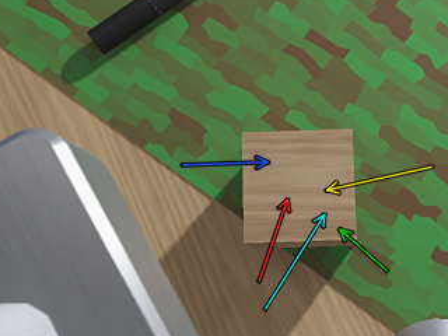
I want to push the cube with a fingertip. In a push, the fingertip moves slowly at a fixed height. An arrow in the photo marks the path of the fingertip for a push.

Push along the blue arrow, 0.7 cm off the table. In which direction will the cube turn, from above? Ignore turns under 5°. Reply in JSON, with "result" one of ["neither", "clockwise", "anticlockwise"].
{"result": "clockwise"}
